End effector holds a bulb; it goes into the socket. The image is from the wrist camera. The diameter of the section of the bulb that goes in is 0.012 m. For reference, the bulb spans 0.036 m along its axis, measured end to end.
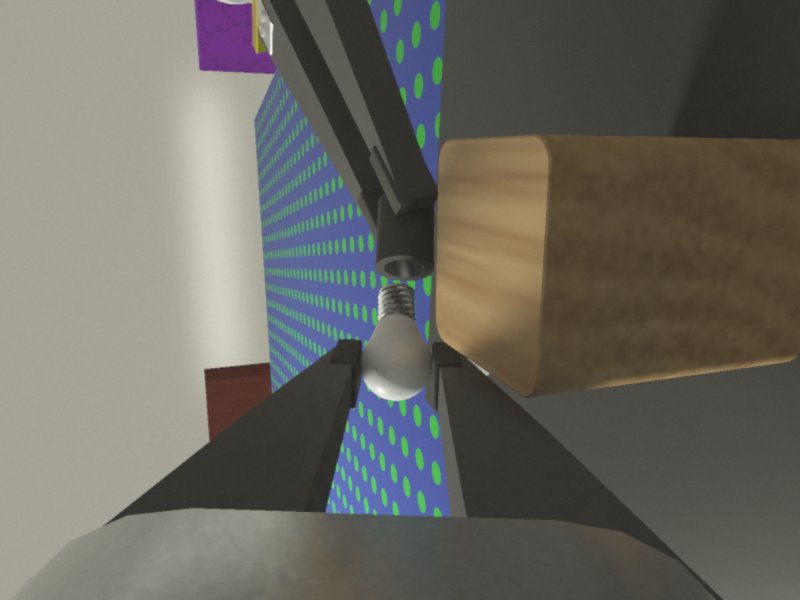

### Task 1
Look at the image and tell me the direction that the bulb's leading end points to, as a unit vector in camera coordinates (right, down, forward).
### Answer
[0.01, -0.85, 0.53]
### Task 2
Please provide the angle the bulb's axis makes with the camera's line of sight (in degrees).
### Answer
57°
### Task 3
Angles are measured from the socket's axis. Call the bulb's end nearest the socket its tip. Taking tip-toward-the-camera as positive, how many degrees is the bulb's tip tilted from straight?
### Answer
-9 degrees
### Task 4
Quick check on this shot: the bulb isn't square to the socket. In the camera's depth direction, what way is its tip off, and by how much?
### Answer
Away from the camera, 9°
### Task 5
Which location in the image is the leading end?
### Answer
[397, 292]
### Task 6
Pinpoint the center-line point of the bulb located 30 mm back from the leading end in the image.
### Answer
[396, 378]
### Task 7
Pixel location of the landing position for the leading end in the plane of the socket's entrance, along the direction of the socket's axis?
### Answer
[397, 278]
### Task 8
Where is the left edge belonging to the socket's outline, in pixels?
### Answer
[383, 268]
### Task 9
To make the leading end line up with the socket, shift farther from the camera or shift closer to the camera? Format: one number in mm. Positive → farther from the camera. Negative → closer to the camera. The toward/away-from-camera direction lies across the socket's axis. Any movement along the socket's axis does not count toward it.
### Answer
-7
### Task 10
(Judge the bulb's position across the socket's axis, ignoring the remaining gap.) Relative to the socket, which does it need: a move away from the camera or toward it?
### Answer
toward
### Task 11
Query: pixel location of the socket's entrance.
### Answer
[404, 268]
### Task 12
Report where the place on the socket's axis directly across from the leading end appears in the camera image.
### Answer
[404, 283]
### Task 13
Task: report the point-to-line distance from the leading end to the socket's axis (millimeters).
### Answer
7 mm
